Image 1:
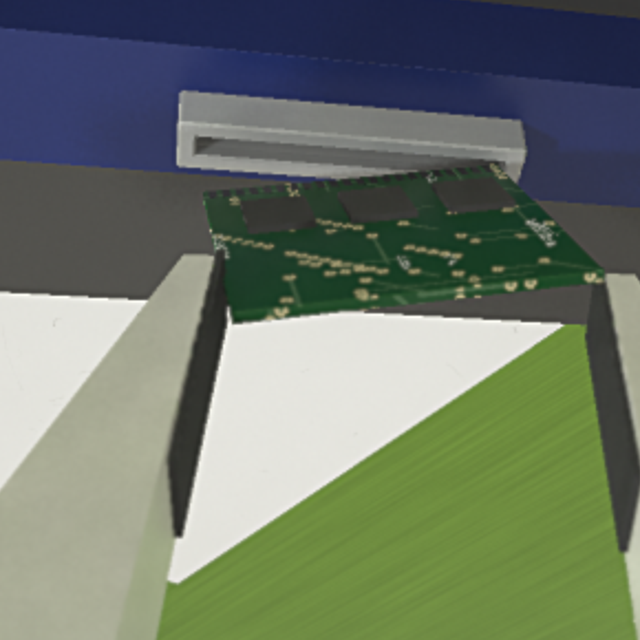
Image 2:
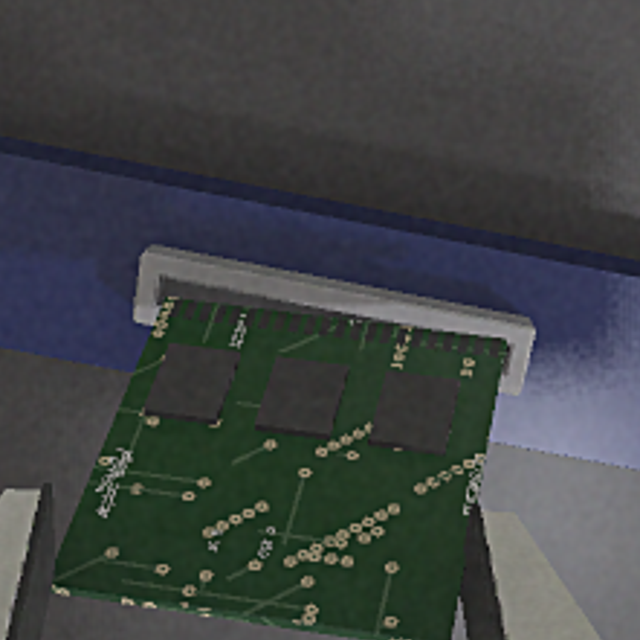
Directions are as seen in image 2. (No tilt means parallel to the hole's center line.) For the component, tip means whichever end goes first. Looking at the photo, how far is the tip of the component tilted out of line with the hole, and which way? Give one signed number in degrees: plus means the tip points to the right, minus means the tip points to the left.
9°
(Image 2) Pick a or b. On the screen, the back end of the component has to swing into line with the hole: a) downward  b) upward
b
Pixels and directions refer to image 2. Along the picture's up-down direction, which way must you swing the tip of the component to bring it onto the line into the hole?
Downward
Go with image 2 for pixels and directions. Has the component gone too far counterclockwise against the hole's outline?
Yes
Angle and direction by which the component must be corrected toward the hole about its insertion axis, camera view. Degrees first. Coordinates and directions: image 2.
8° clockwise
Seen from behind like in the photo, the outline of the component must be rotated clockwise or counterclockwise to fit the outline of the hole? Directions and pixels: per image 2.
clockwise
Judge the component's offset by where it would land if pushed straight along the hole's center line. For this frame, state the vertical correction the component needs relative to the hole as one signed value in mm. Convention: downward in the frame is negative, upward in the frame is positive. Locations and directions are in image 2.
-1.3 mm
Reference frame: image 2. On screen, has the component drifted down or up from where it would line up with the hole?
Up
